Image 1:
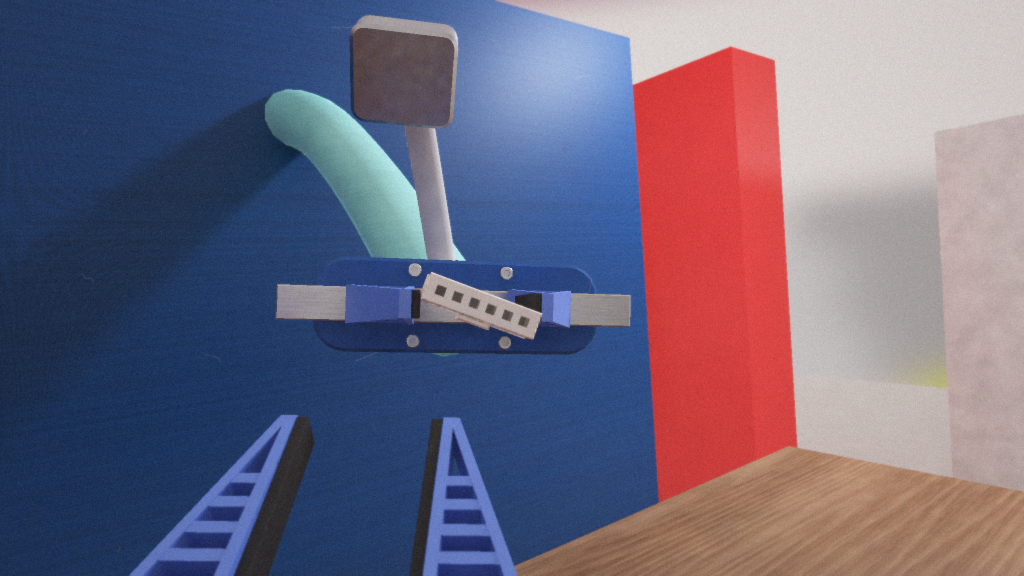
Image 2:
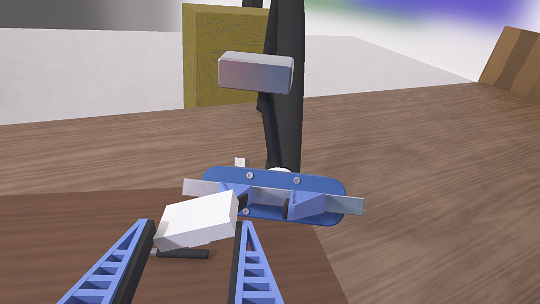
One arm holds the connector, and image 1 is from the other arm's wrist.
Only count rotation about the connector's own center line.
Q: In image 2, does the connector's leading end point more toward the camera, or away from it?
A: Away

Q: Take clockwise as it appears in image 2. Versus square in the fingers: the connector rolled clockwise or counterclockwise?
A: Counterclockwise

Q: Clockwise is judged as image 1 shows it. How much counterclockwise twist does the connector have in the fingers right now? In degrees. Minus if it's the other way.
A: -18.8
